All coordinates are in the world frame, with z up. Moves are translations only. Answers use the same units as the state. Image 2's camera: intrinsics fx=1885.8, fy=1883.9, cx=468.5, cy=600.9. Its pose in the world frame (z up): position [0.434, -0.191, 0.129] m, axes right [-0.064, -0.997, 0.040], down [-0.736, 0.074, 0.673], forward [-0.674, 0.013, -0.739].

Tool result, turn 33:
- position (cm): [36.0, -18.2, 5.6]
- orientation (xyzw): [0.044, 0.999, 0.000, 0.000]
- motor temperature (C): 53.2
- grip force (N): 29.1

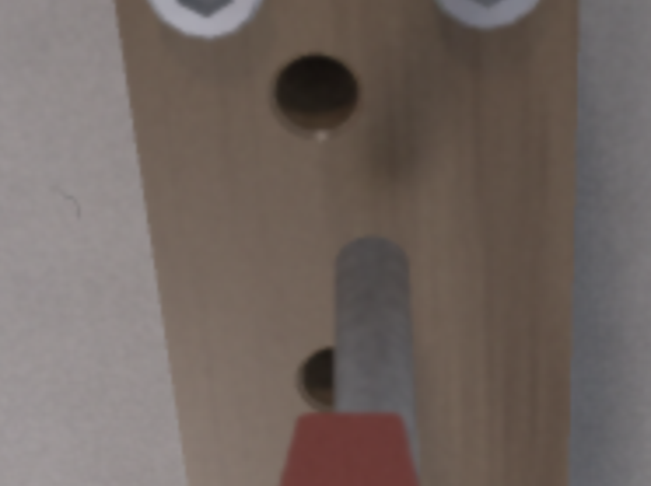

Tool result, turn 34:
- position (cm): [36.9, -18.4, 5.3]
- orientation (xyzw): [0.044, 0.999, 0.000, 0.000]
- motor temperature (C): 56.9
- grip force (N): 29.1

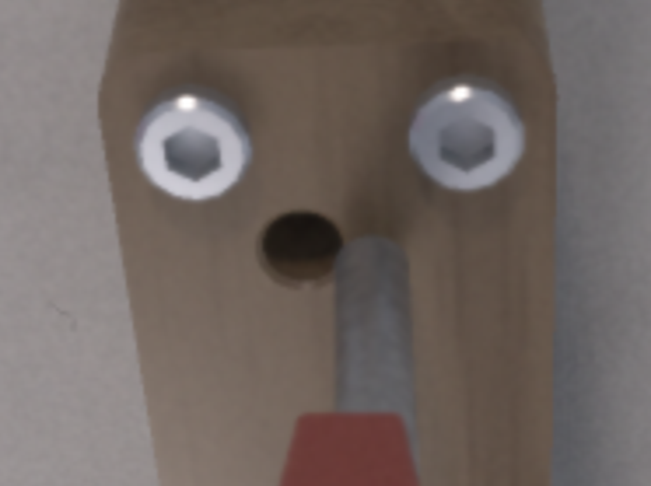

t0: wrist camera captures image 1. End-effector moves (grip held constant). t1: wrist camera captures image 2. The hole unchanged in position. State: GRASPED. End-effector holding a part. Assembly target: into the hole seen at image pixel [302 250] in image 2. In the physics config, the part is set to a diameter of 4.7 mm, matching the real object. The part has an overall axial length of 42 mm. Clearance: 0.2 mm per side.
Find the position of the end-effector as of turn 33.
[36.0, -18.2, 5.6]
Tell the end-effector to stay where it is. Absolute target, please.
[36.9, -18.4, 5.3]
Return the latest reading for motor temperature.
56.9 C
